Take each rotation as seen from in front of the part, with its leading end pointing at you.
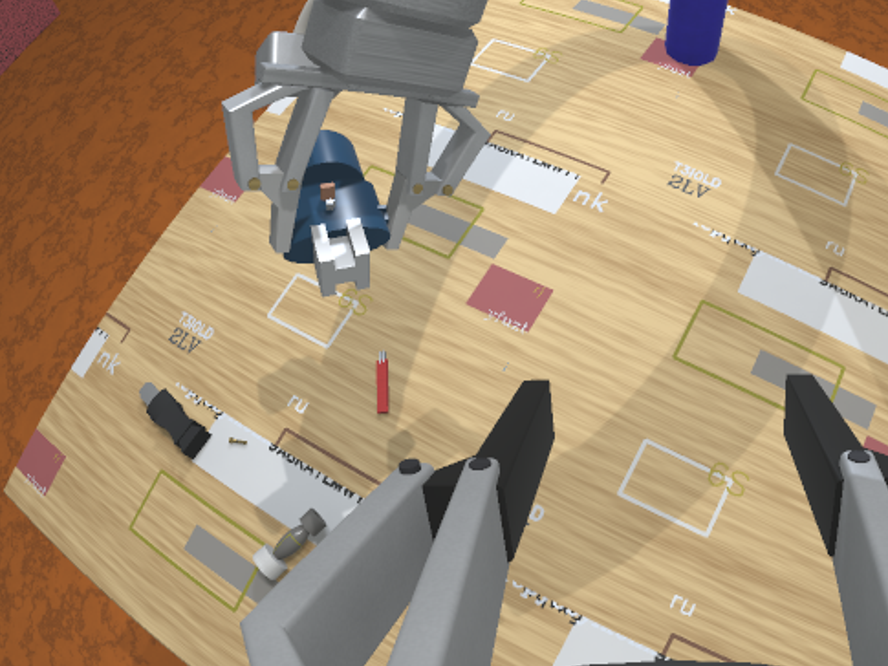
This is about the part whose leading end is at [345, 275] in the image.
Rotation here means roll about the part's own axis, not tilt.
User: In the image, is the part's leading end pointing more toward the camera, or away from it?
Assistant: Toward
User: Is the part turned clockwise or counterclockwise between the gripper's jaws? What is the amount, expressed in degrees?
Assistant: Counterclockwise, 19°
